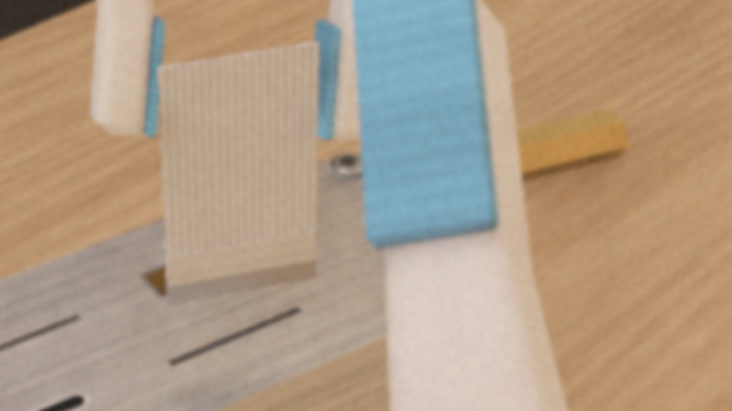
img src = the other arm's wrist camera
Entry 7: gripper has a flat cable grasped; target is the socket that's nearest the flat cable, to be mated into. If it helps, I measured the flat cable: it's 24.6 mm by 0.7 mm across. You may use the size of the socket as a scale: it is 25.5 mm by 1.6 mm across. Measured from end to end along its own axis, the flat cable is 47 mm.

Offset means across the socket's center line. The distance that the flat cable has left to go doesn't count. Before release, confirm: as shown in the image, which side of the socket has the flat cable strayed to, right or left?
Right

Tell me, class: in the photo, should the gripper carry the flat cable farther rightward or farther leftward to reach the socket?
It should carry it farther leftward.

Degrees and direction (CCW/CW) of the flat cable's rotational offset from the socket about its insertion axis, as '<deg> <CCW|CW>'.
18 CW

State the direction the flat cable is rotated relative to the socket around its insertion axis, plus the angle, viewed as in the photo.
clockwise, 18°

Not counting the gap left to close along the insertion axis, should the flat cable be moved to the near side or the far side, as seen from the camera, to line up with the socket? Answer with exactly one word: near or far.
far

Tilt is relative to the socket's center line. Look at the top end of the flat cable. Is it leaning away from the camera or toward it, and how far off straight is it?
Toward the camera, 5 degrees
